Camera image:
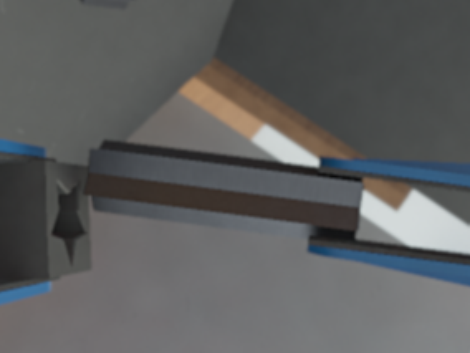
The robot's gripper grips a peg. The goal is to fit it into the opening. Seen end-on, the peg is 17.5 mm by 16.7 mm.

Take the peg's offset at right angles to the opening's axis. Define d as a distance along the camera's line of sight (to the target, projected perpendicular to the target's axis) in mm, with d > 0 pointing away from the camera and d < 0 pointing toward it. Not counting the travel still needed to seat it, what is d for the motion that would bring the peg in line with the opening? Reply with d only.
-7.6

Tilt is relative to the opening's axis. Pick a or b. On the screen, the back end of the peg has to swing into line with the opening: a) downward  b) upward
b

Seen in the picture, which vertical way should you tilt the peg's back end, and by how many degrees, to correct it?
Up, 9°

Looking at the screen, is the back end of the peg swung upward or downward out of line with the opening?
downward

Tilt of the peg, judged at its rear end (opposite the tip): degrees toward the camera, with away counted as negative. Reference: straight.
-6°

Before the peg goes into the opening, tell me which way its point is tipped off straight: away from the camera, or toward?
Toward

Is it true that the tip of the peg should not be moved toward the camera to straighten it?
Yes

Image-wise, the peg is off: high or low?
High

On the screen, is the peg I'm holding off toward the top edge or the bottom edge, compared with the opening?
top
